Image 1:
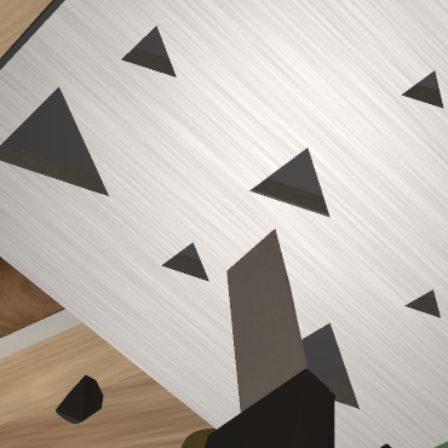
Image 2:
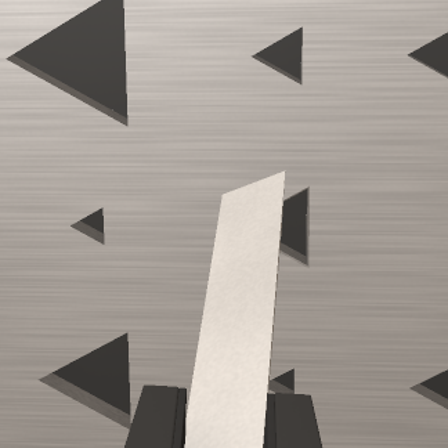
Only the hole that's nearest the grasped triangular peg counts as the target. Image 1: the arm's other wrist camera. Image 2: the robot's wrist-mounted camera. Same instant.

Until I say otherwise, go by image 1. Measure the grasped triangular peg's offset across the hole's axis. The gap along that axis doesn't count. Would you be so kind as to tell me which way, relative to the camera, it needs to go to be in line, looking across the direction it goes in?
Toward the camera

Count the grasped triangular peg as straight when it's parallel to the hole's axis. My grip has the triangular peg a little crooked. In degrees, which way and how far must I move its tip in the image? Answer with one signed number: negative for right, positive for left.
-13.7°

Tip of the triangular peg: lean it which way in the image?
Right

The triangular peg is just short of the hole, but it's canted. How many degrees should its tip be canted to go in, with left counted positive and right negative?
-13.7°

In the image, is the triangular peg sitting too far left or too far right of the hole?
Left

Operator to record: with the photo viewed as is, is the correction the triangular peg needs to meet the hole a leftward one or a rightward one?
Rightward

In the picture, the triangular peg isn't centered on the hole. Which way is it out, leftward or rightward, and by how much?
Leftward, 1.4 mm

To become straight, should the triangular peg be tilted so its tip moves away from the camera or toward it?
It should be tilted so its tip moves toward the camera.

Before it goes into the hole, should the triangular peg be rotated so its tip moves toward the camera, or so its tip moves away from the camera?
It should be rotated so its tip moves toward the camera.

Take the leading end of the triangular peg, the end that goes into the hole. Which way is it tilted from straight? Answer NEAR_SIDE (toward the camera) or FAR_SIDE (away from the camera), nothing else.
FAR_SIDE

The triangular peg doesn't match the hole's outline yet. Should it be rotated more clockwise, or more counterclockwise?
It should be rotated more counterclockwise.

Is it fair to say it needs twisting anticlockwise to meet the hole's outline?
Yes
